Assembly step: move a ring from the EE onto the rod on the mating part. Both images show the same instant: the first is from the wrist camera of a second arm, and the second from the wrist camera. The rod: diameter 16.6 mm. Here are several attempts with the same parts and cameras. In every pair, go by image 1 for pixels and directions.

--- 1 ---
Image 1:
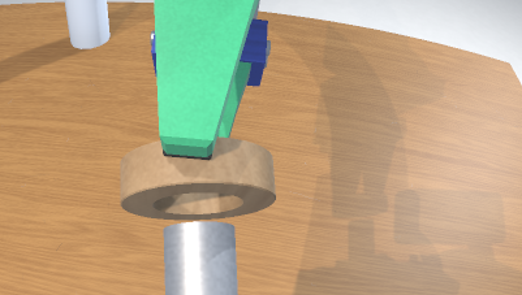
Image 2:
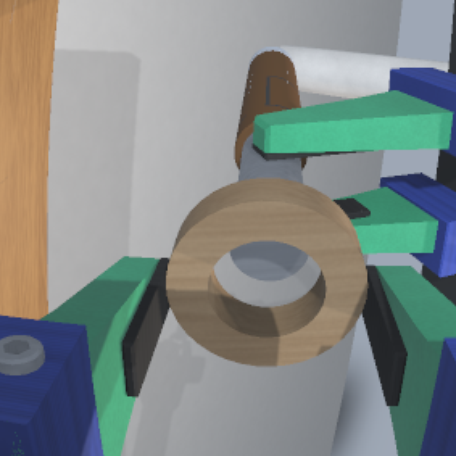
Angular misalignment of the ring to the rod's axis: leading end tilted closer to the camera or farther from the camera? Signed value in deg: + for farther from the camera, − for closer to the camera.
0.0
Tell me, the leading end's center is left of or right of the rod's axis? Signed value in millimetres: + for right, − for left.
0.0
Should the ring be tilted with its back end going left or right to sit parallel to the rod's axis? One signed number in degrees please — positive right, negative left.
0.0
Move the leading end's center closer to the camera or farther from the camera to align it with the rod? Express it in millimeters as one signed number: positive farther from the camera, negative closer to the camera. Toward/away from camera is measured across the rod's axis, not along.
-0.4
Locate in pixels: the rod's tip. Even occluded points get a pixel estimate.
(199, 228)
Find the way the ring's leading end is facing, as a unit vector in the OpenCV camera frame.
[0.04, 0.99, -0.14]

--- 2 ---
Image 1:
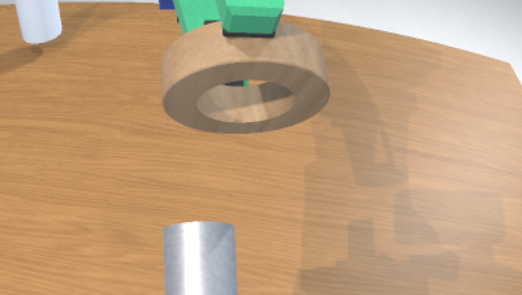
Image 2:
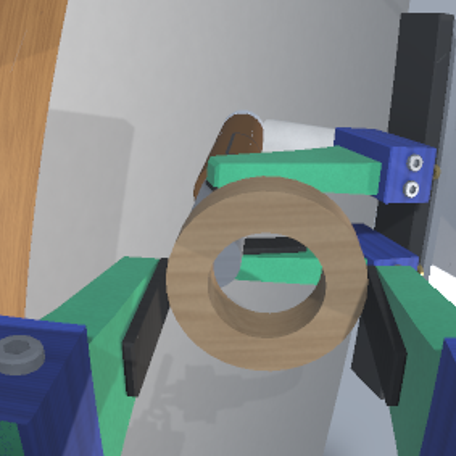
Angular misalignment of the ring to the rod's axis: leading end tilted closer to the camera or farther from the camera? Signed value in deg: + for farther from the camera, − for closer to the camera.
0.0
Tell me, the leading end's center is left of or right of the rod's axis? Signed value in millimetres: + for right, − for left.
12.0
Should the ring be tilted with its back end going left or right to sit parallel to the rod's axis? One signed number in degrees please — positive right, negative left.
0.0
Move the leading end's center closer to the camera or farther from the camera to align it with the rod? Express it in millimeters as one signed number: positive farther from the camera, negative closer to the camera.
13.4
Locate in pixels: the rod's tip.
(199, 228)
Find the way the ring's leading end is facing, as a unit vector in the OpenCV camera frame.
[0.04, 0.99, -0.14]
